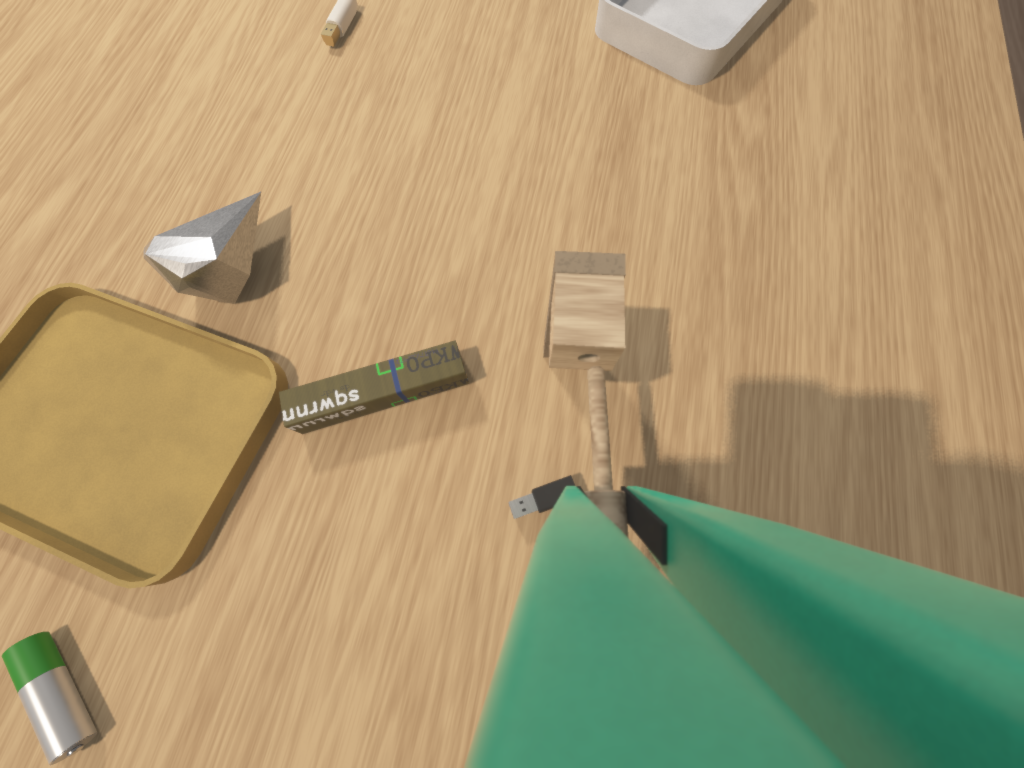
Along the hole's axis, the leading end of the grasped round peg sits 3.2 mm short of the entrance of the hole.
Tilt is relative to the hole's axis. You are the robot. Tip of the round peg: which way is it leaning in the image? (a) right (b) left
b
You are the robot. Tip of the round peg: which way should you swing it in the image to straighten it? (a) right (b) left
a
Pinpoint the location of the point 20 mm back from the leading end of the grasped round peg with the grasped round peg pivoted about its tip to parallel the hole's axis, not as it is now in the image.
[595, 422]
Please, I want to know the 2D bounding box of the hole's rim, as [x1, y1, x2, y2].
[577, 354, 600, 362]
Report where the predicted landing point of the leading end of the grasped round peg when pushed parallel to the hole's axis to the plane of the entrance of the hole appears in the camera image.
[595, 359]
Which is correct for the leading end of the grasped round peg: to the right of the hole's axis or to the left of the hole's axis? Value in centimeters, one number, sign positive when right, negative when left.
0.2
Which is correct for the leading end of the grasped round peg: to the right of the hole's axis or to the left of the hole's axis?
right
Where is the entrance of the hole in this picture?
[588, 358]
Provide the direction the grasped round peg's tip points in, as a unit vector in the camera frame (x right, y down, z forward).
[0.00, -0.95, 0.31]
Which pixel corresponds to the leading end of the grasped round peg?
[595, 367]
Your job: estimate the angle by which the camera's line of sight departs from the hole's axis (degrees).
68
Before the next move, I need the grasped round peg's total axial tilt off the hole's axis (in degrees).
4
